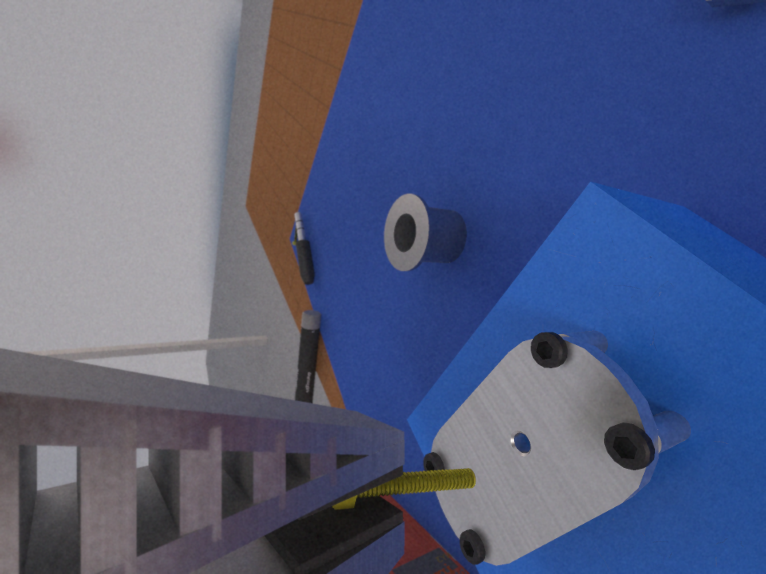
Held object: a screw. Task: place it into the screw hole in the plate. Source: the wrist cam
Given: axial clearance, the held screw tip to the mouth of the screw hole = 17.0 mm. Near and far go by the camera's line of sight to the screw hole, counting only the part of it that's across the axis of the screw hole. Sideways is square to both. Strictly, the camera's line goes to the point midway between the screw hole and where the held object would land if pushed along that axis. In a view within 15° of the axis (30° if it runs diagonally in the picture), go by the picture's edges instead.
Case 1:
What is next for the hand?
Tilt the screw's back end 12 degrees down in the image and 4 degrees toward the camera, pivoting on its tip. Move the screw 2.5 mm up in the image and 2.8 mm away from the camera. Then slide it straight in.
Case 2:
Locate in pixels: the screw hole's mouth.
[520, 443]
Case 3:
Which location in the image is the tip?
[470, 478]
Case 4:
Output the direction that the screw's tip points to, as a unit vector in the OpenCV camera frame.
[0.91, 0.13, 0.38]
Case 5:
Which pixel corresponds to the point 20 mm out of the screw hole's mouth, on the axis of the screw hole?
[441, 470]
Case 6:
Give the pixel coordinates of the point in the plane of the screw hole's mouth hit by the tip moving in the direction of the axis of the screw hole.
[537, 453]
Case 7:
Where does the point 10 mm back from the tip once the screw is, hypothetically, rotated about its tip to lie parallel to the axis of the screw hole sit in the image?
[421, 496]
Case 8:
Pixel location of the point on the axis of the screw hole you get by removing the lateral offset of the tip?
[454, 465]
